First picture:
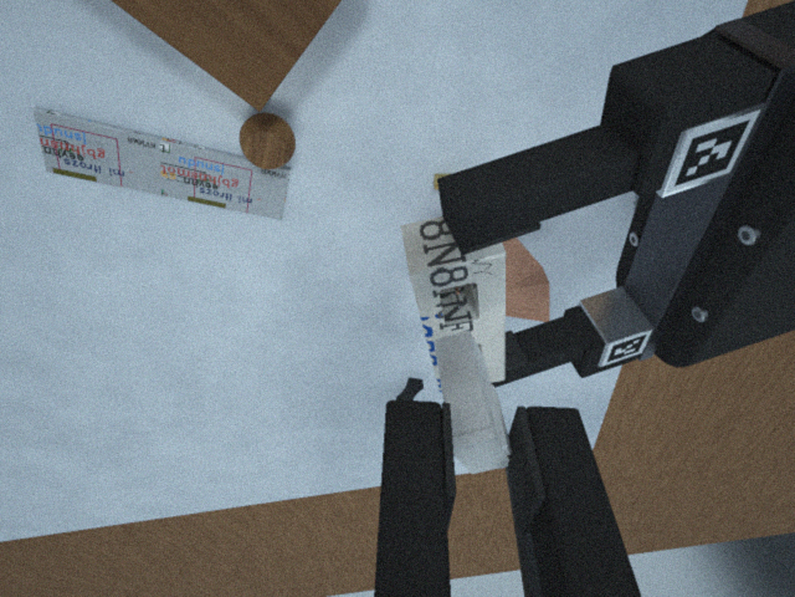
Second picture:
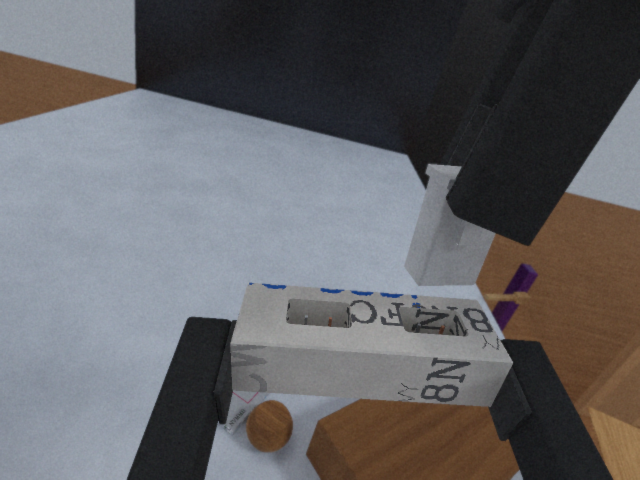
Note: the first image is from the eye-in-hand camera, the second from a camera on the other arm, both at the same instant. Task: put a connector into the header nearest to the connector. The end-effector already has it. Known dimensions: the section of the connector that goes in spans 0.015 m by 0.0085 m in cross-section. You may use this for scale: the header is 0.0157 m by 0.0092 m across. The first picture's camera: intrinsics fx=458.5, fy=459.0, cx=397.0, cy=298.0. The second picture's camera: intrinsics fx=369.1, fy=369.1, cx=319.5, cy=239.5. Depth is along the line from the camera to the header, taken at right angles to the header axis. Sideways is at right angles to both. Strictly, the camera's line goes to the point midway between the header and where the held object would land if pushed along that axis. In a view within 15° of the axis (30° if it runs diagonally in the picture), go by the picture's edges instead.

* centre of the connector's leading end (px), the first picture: (460, 350)
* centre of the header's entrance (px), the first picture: (460, 305)
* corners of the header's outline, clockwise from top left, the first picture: (438, 290), (477, 282), (479, 318), (445, 325)
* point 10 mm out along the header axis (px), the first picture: (468, 339)
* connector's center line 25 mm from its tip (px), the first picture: (481, 455)
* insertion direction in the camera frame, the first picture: [-0.12, -0.79, 0.60]
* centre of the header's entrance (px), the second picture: (432, 321)
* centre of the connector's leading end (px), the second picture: (438, 275)
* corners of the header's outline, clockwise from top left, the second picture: (398, 306), (457, 310), (470, 336), (405, 332)
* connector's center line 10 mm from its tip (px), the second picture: (451, 239)
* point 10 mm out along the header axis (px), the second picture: (443, 289)
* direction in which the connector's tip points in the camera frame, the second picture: [-0.14, 0.87, 0.47]
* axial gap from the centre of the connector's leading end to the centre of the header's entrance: 11.9 mm
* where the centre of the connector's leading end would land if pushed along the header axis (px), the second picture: (426, 313)
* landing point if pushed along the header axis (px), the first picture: (450, 309)
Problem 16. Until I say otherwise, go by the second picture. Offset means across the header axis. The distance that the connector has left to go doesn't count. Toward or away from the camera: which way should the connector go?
Toward the camera
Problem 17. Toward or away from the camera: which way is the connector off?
Away from the camera
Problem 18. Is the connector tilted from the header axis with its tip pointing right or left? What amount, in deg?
left, 1.6°
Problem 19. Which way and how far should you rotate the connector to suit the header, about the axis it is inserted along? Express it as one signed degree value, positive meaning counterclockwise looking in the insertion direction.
-12.3°
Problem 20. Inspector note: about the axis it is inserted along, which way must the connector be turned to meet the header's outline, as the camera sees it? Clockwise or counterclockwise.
clockwise
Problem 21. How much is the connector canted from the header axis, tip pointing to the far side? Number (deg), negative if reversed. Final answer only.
-2.6
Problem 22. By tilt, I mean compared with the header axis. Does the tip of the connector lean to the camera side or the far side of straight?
It leans to the camera side, by 2.6°.
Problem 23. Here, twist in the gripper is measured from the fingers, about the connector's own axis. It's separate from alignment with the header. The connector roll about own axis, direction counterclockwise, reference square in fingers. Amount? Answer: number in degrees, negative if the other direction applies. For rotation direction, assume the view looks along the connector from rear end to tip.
+24.5
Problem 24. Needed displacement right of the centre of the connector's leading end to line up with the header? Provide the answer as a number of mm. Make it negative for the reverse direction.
+1.9
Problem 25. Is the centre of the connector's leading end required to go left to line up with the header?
no
